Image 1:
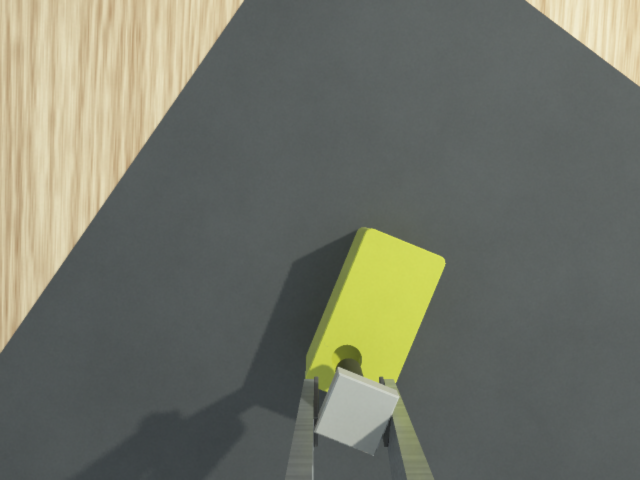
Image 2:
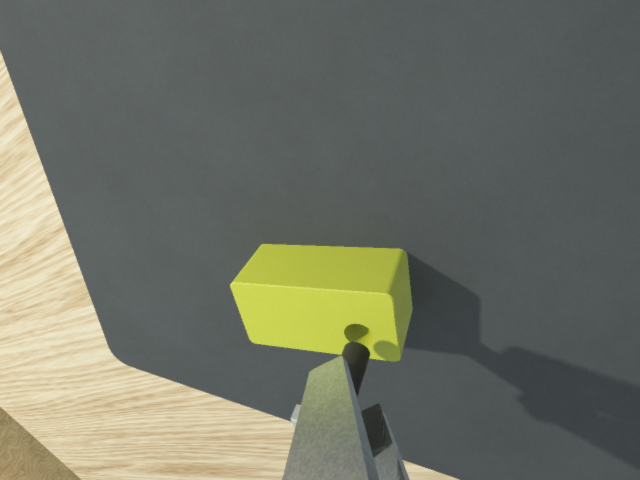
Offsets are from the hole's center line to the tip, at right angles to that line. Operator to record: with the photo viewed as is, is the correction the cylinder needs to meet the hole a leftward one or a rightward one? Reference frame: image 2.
Leftward

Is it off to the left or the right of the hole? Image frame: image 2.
right

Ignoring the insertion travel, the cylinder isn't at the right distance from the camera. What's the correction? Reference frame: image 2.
Move it farther from the camera.

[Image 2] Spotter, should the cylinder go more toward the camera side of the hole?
No
